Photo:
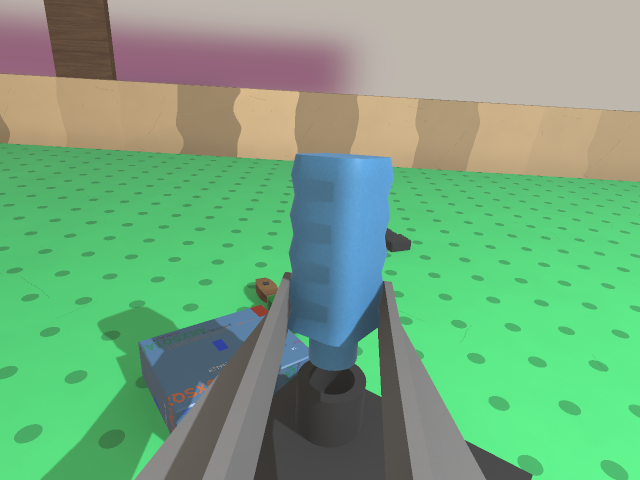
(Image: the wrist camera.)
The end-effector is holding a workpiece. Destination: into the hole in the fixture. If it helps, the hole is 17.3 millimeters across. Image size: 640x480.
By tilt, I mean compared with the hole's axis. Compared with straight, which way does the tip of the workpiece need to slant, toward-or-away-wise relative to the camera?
Away from the camera
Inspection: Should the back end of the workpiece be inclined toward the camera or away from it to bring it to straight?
The back end should be inclined 8° toward the camera.
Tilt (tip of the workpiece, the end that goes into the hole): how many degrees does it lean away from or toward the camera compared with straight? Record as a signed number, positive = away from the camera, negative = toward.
-8°
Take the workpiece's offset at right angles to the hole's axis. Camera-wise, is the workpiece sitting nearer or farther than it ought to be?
nearer
